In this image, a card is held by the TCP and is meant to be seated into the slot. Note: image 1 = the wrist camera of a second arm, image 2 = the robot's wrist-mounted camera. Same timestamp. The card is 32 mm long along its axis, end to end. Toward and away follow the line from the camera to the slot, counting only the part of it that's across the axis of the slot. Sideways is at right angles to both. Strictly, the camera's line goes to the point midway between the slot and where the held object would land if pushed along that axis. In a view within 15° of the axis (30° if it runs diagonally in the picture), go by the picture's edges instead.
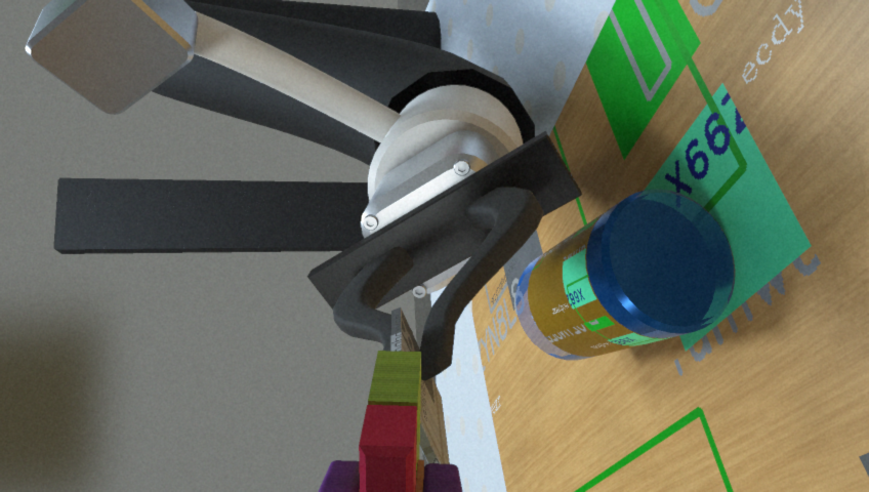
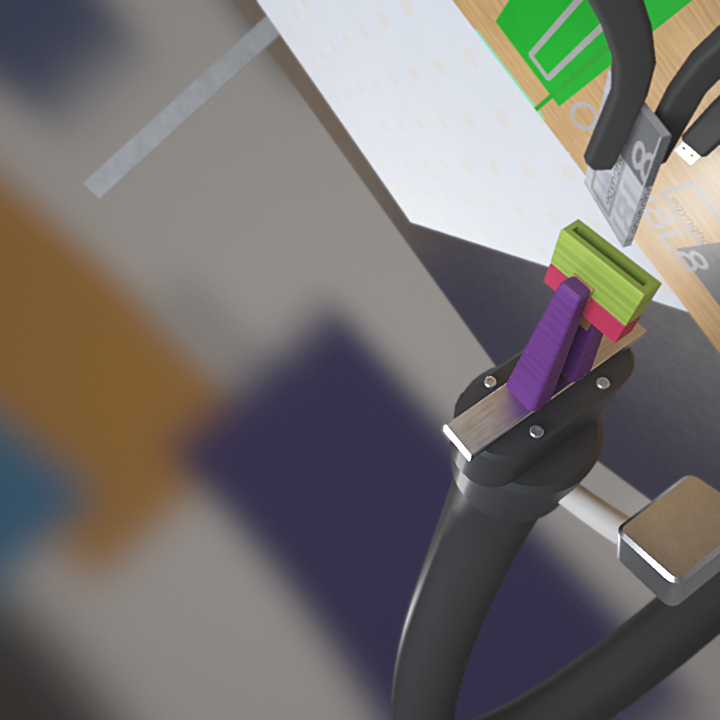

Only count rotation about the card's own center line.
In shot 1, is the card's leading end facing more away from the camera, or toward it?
toward

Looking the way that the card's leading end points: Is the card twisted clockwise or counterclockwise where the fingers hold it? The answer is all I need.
counterclockwise

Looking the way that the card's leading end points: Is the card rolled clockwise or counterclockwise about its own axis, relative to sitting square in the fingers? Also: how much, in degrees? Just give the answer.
11.1° counterclockwise
